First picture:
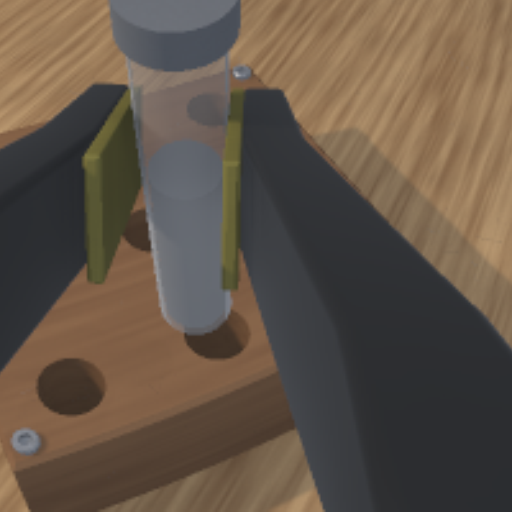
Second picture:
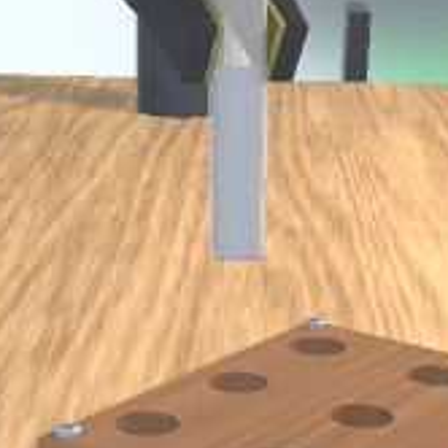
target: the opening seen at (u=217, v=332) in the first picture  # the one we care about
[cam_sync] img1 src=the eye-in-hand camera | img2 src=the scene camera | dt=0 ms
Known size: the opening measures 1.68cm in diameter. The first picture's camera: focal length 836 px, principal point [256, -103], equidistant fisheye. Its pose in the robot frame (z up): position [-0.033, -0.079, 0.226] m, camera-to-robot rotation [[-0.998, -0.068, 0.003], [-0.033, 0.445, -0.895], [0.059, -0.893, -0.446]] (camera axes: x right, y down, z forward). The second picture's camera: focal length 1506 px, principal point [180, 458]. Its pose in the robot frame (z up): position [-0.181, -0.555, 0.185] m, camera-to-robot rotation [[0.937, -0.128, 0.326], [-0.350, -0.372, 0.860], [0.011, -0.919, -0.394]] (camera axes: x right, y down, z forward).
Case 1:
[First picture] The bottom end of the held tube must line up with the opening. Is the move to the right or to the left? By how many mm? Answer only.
5.1 mm right
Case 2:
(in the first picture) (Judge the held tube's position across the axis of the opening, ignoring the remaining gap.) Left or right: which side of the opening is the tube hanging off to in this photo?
left
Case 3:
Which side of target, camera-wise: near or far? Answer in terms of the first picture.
Near.
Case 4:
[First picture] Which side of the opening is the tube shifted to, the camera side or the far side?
The camera side, 13.5 mm.
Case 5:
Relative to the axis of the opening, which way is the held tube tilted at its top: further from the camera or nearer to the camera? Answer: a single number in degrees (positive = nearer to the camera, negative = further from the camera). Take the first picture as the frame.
+8
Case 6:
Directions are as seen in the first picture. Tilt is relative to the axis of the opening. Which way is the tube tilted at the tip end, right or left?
Right
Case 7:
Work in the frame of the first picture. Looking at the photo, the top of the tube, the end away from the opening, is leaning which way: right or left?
left
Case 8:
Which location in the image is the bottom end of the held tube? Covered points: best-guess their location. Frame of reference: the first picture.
[195, 305]
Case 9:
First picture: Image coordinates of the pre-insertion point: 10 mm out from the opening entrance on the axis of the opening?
[218, 310]
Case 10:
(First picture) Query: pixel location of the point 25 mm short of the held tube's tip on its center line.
[191, 247]
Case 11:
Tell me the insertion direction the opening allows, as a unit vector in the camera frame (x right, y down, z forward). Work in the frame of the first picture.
[-0.06, 0.89, 0.45]
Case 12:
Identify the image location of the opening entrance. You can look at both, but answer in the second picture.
[238, 382]
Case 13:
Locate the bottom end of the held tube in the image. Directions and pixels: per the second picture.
[236, 257]
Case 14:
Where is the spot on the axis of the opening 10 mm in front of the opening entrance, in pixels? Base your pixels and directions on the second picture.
[238, 347]
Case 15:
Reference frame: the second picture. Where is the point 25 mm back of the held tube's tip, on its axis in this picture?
[237, 164]
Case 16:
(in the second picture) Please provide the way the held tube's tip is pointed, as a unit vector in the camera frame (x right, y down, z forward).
[0.01, 0.97, 0.26]
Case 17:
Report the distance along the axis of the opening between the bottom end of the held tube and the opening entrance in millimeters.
30.8 mm
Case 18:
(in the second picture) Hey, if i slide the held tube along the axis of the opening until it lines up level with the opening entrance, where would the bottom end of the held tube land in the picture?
[234, 364]
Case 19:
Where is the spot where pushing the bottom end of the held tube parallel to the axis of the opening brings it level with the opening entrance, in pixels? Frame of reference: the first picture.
[194, 376]
